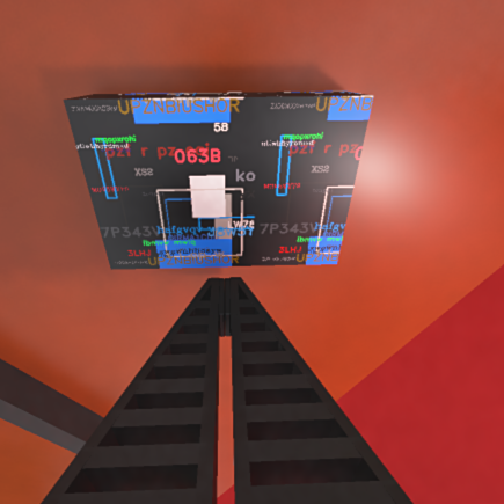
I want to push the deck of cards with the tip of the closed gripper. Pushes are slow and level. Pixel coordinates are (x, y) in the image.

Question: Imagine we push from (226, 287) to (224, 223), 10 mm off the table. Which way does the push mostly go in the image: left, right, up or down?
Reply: up

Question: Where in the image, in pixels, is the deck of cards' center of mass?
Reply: (223, 184)

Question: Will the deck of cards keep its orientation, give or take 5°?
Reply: Yes.
